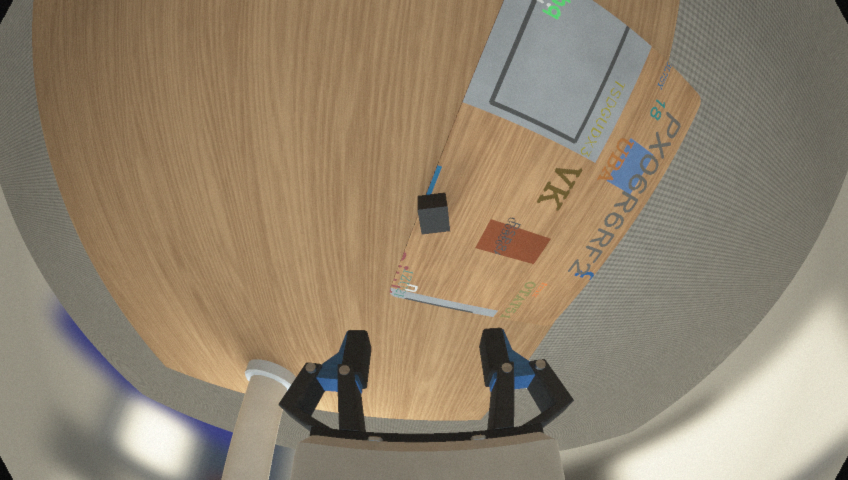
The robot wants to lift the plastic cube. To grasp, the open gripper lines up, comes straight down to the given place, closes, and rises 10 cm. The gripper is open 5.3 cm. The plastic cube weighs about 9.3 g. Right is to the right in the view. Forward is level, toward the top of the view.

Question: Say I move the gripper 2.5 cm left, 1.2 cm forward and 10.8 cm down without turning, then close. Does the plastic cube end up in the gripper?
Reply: No
